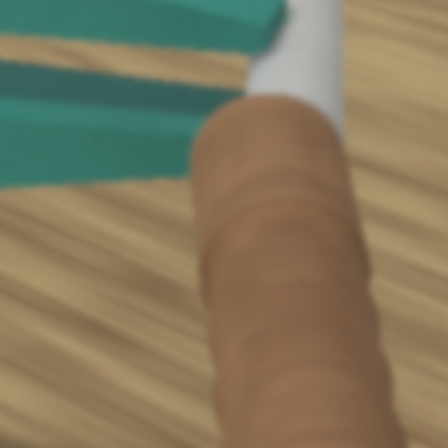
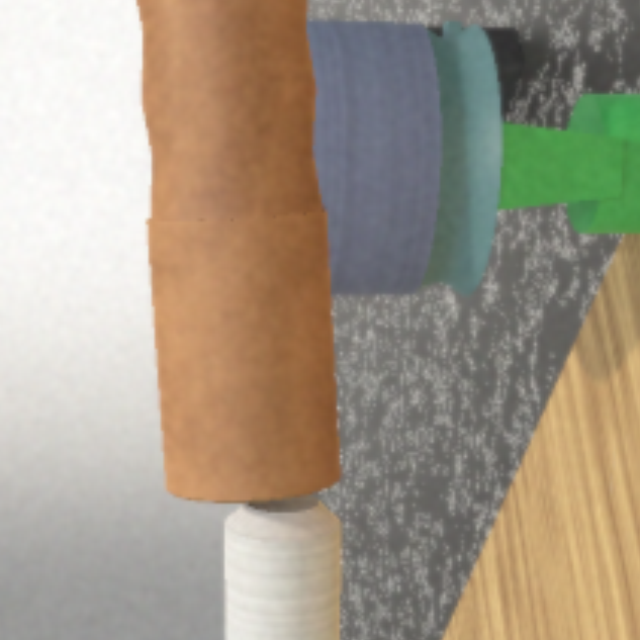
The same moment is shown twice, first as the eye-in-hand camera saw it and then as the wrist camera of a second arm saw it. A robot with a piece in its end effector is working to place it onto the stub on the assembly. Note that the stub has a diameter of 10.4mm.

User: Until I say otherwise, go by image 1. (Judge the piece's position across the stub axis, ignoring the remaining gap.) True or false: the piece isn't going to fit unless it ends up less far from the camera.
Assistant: False

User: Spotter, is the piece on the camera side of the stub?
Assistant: Yes

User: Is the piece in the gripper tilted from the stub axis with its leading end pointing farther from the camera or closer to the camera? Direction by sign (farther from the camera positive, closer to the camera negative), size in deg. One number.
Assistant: 4

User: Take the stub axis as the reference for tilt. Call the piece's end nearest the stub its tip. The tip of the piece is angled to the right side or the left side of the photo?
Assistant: It is angled to the left side.
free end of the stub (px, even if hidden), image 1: [293, 173]
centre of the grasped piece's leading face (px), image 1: [267, 162]
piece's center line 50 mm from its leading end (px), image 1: [310, 437]
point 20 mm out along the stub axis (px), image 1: [290, 279]
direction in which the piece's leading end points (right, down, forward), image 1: [-0.12, -0.44, 0.89]
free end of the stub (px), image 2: [282, 501]
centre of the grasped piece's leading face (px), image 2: [253, 484]
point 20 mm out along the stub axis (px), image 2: [282, 280]
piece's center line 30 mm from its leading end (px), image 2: [231, 137]
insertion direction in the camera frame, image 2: [0.00, 0.96, 0.28]
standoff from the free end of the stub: 2.4 mm
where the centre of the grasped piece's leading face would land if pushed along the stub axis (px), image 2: [253, 510]
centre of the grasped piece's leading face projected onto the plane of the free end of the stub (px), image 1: [268, 150]
